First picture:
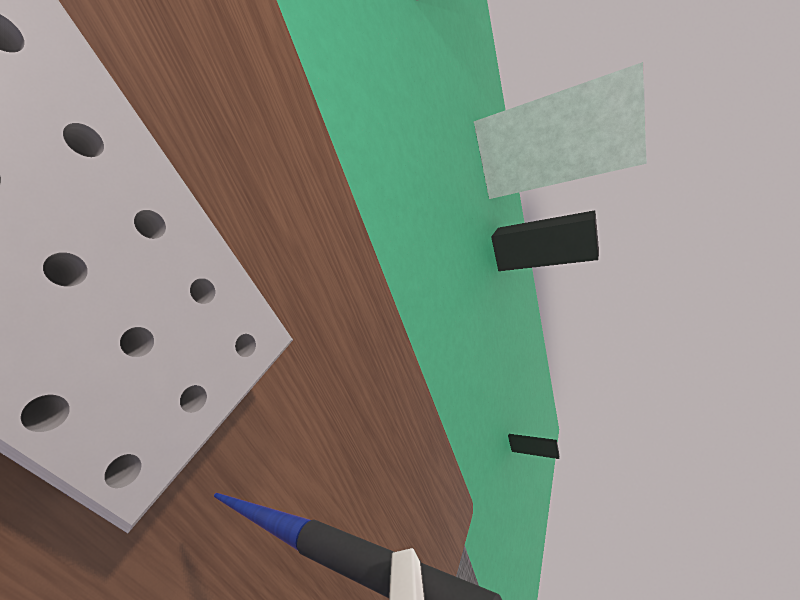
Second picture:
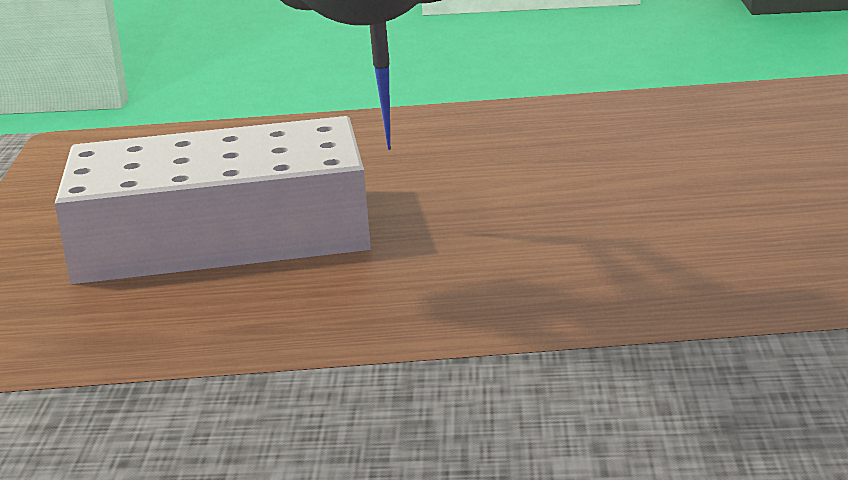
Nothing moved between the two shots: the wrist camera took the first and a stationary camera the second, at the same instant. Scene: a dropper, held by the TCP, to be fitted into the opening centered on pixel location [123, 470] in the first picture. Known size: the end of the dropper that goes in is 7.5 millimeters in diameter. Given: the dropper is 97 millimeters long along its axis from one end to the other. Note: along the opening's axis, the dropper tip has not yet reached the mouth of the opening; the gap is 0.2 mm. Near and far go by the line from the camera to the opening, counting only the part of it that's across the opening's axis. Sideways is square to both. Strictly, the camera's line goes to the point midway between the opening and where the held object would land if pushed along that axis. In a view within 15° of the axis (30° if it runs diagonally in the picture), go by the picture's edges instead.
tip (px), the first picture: x=215, y=495
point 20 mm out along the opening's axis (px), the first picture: x=158, y=485
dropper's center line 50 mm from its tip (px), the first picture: x=320, y=542
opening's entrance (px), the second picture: x=331, y=162
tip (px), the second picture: x=389, y=149
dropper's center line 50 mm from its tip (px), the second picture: x=380, y=56
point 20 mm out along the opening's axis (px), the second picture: x=328, y=125
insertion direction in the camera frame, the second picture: [0.06, 0.91, 0.42]
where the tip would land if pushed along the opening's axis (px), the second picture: x=389, y=149
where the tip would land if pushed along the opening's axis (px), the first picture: x=215, y=495

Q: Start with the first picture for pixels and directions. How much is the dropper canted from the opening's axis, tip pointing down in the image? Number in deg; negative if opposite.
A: -1.5

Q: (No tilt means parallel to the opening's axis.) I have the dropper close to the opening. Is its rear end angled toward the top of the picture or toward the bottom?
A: Bottom

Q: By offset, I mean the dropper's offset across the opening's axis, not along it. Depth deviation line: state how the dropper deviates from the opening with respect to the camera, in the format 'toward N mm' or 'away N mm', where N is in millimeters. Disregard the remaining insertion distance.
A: away 31.8 mm

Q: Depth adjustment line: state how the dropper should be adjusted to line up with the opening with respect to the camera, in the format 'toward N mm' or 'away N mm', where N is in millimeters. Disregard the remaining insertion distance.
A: toward 31.8 mm

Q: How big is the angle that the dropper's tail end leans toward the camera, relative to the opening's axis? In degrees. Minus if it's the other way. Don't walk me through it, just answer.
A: +1.3

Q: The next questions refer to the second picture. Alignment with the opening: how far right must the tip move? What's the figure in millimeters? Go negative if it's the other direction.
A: -29.8

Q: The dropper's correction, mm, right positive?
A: -29.8 mm
